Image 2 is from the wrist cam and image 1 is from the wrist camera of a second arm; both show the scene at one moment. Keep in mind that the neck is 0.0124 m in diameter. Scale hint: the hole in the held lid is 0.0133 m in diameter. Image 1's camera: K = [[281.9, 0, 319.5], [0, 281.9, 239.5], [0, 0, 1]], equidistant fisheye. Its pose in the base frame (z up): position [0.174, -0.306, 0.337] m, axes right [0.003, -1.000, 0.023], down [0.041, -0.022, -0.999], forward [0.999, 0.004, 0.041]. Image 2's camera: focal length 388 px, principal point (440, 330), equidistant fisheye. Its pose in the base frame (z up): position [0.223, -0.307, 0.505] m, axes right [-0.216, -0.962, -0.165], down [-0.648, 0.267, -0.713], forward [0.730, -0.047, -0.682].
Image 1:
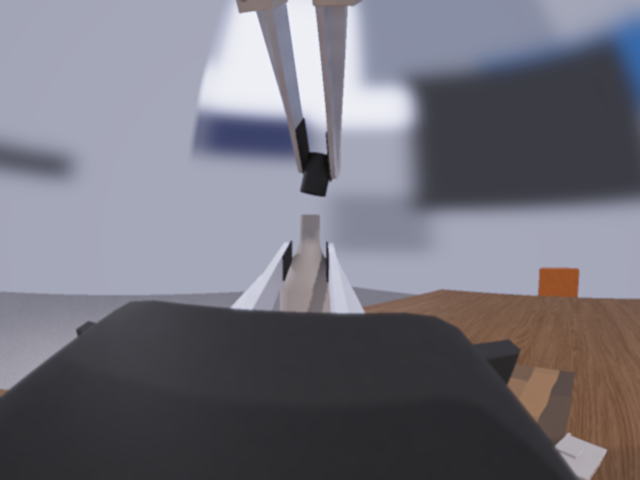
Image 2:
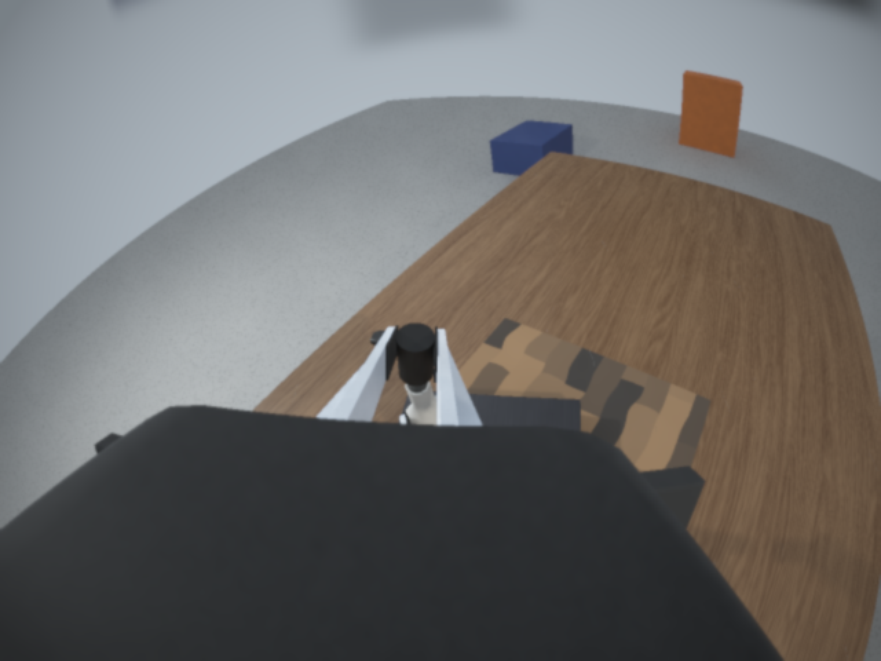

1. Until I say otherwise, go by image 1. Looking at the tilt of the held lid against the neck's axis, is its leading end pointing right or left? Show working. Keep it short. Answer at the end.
Leading end at (312, 194)
20 mm back along its center line: (319, 163)
If it were straight, that would be at (313, 162)
The difference has a component of 5.9 px right
At about 1.62 px/mm, that's 5.9 / 1.62 = 3.6 mm
Its tail end leans asin(3.6 / 20) = 10° that way, so its leading end points left
So: left
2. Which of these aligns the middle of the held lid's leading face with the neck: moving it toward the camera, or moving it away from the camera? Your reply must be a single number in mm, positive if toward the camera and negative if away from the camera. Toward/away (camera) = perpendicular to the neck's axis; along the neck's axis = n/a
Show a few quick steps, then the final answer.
Image 1: leading end at (312, 194), neck at (310, 214)
Image 2: leading end at (416, 372), neck at (417, 384)
Let g be the gap along the axis, d the offset away from image 1's camera, and s the offset to the right in image 1
s ≈ 1.3 mm
In image 1 it looks 12.6 mm out along the axis: 1.0 g - 0.04 d = 12.6
In image 2 it looks 5.5 mm out along the axis: 0.58 g + 0.81 d - 0.04 s = 5.5
Solving: g = 12.5 mm, d = -2.1 mm
So: -2.1
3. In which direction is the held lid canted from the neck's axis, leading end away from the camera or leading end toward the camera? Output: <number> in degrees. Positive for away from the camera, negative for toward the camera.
1
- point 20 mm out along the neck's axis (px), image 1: (310, 182)
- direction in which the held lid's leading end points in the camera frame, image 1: [-0.20, 0.98, 0.06]
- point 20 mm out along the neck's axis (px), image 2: (409, 360)
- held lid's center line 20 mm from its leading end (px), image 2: (415, 343)
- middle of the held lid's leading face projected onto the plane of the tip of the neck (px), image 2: (421, 386)
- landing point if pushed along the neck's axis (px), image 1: (312, 214)
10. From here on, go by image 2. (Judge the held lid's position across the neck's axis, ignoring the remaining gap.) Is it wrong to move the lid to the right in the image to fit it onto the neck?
Yes
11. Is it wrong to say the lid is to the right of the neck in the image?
No
